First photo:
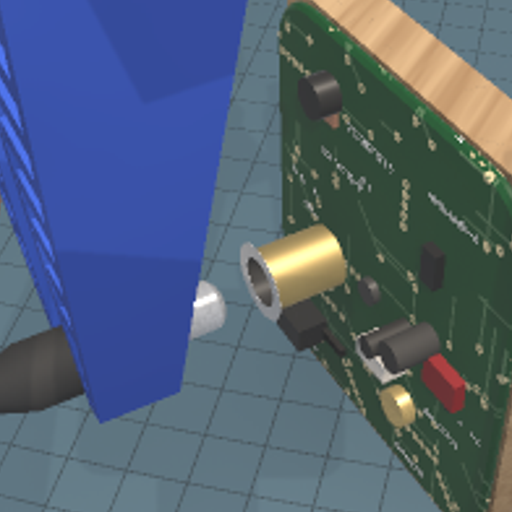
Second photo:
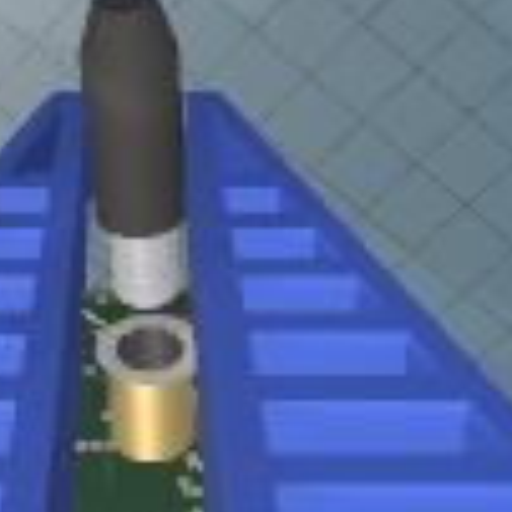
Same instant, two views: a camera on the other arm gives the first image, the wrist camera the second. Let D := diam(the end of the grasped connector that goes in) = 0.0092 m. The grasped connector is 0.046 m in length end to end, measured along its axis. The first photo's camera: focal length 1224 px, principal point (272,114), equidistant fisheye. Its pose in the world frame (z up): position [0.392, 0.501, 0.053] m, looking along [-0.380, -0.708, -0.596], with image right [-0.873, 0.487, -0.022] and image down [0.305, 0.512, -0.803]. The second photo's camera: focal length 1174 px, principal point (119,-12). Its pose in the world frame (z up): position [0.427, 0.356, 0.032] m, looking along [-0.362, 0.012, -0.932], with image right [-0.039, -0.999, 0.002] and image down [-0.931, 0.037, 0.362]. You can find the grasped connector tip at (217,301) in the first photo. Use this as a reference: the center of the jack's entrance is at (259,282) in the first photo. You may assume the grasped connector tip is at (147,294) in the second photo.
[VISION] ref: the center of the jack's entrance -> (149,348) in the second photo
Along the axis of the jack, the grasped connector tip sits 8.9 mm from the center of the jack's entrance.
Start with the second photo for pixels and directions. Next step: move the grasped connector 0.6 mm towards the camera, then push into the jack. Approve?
Yes. It's already straight, so go ahead.
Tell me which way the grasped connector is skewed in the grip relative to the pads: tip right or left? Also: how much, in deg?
4 degrees right
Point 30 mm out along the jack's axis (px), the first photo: (112,340)
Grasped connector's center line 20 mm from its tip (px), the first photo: (120,340)
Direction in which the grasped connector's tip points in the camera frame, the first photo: [0.86, -0.30, 0.42]
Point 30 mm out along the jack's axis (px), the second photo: (143,165)
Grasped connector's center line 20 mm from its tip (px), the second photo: (138,173)
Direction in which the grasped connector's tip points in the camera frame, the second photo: [0.07, 0.92, 0.39]
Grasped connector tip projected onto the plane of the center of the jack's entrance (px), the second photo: (149,345)
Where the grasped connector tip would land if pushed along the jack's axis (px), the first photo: (260,284)
